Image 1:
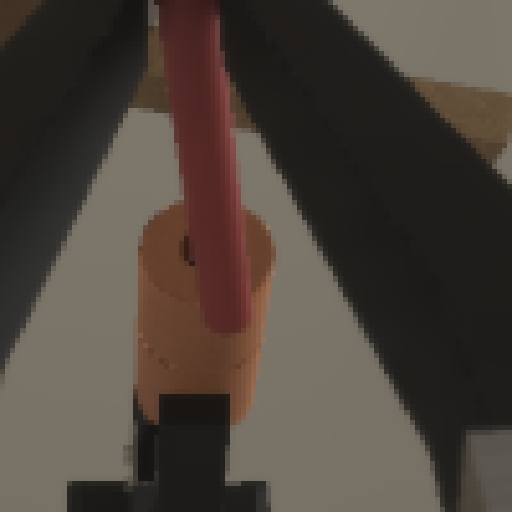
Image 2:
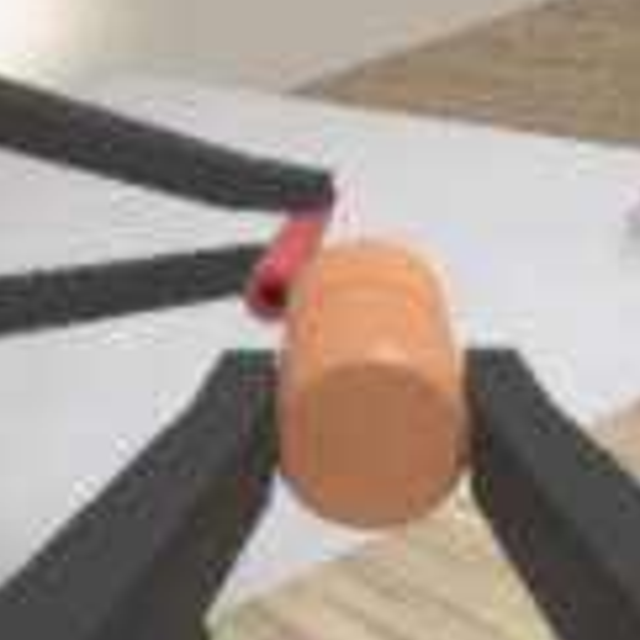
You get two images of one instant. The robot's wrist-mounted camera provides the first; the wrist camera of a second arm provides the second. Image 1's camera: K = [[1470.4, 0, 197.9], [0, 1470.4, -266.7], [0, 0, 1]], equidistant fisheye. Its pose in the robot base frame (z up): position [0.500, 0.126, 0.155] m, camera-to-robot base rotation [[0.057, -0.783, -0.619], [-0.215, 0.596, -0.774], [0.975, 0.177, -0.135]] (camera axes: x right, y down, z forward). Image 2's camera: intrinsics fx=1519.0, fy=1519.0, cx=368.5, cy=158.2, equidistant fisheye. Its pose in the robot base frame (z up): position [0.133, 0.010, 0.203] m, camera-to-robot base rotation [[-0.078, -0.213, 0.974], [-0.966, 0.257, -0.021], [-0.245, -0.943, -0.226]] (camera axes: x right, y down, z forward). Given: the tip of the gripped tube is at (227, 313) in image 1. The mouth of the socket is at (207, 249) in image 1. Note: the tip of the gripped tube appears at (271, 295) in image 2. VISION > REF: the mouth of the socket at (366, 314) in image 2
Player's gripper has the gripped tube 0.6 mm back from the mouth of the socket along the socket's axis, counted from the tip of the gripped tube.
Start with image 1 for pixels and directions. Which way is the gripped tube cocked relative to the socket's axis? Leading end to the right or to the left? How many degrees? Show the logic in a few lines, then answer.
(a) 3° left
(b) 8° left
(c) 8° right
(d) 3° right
Leading end at (227, 313)
50 mm back along its center line: (196, 75)
If it were straight, that would be at (253, 82)
The difference has a component of 57.6 px to the left
At about 8.56 px/mm, that's 57.6 / 8.56 = 6.7 mm
Its back end leans asin(6.7 / 50) = 8° that way, so its leading end points to the right
=> c
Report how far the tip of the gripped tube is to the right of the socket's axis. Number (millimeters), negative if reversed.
3.8
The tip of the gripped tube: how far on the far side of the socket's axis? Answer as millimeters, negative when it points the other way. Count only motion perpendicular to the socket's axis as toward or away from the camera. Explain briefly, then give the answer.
Image 1: leading end at (227, 313), socket at (207, 249)
Image 2: leading end at (271, 295), socket at (366, 314)
Let g be the gap along the axis, d the offset away from image 1's camera, and s the offset to the right in image 1
s ≈ 3.8 mm
In image 1 it looks -9.1 mm out along the axis: 0.58 g + 0.81 d - 0.01 s = -9.1
In image 2 it looks -11.9 mm across the axis (right is positive): 1.0 d - 0.09 s = -11.9
Solving: g = 0.5 mm, d = -11.6 mm
=> -11.6
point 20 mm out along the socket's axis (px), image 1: (215, 165)
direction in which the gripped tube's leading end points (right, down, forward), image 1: [0.09, 0.83, 0.54]
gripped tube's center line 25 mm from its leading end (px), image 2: (285, 266)
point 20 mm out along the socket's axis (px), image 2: (365, 270)
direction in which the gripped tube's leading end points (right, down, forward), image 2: [-0.02, 0.07, -1.00]
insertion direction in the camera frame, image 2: [0.01, 0.21, -0.98]
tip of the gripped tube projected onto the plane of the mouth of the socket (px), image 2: (270, 297)
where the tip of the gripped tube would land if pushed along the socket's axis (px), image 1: (227, 316)
